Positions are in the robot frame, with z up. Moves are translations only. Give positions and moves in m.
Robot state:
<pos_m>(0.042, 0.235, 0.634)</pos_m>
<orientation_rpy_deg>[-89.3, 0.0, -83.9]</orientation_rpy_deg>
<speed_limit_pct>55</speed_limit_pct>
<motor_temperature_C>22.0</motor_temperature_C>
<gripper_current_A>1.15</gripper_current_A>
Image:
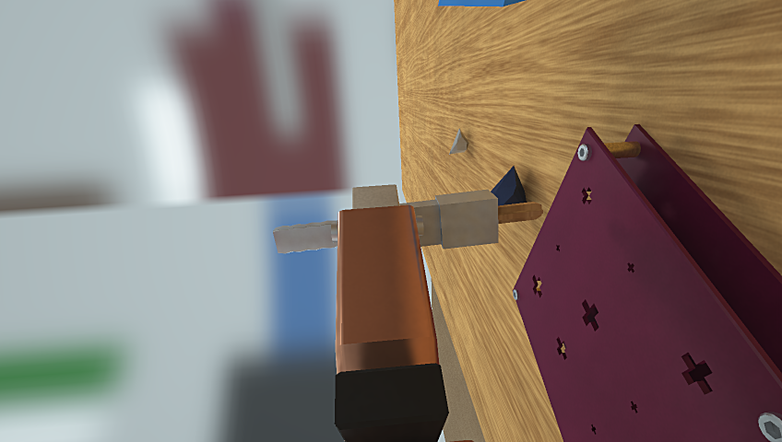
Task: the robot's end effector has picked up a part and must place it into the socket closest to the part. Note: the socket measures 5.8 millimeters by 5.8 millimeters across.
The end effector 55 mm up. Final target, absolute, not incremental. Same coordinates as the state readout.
(0.042, 0.235, 0.689)
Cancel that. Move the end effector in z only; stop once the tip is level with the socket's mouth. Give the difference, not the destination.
(0.000, 0.000, -0.014)
